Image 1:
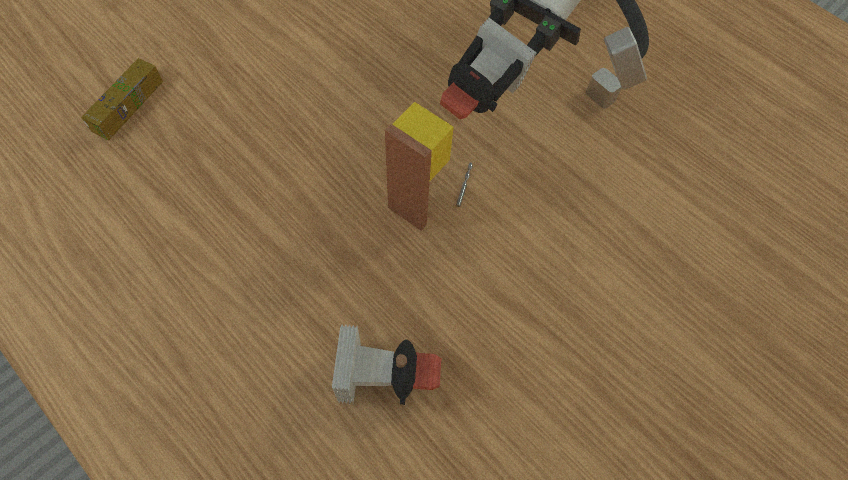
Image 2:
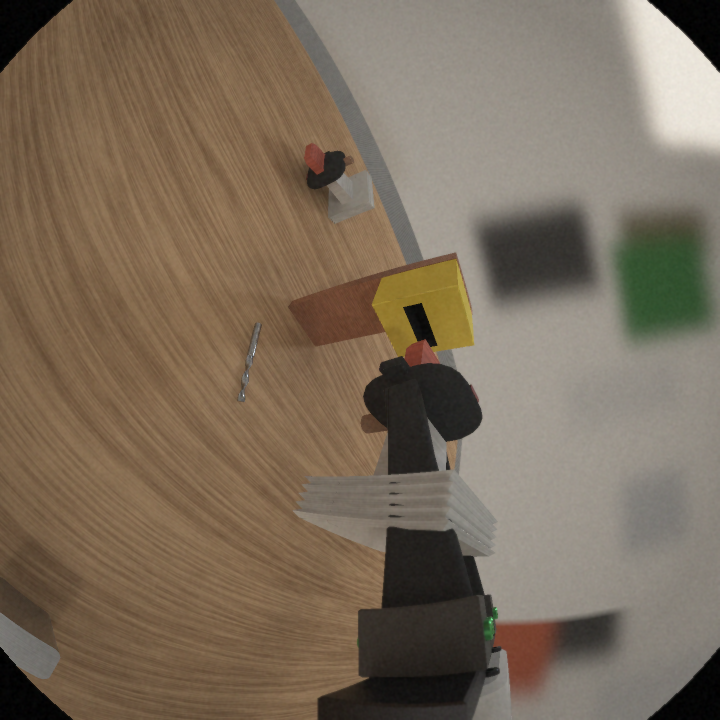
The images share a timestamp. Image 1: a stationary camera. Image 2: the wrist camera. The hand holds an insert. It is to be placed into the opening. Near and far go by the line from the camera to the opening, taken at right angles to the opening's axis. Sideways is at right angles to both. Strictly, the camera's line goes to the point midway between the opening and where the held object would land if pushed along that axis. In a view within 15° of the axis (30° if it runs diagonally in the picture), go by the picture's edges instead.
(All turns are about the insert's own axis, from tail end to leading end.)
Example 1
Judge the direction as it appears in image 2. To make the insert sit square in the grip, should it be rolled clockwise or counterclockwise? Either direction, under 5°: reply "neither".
clockwise
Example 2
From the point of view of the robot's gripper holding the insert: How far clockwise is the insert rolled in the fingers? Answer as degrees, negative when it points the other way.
-9
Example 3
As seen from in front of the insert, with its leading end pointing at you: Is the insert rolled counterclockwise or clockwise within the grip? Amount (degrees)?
clockwise, 9°
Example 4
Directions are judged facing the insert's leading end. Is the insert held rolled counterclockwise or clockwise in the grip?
clockwise
